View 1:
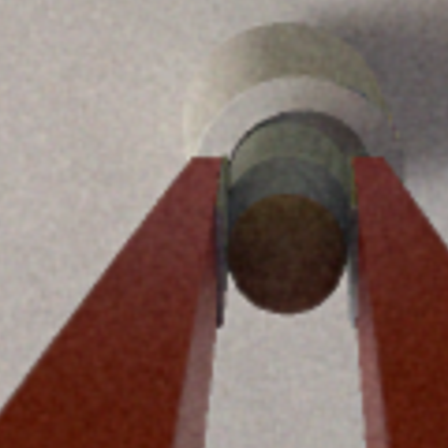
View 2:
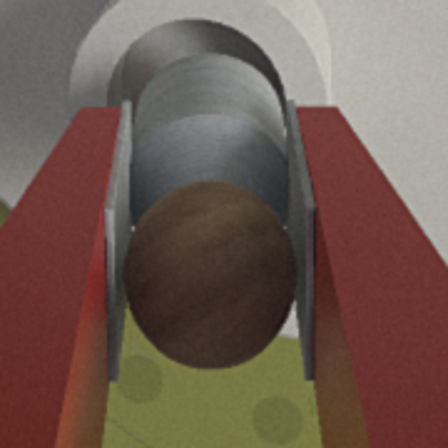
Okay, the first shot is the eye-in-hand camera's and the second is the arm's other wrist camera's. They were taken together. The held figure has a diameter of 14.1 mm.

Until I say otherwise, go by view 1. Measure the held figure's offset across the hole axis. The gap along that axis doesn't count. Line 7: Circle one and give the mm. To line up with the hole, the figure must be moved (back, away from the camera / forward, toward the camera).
Back, away from the camera, 1.0 mm

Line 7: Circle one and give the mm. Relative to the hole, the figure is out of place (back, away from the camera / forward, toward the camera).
Forward, toward the camera, 1.0 mm

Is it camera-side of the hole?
Yes.

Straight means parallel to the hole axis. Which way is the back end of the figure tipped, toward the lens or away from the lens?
Toward the lens

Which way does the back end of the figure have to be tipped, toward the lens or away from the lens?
Away from the lens

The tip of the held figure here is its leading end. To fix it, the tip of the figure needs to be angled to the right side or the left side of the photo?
It needs to be angled to the left side.

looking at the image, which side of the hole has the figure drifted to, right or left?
left
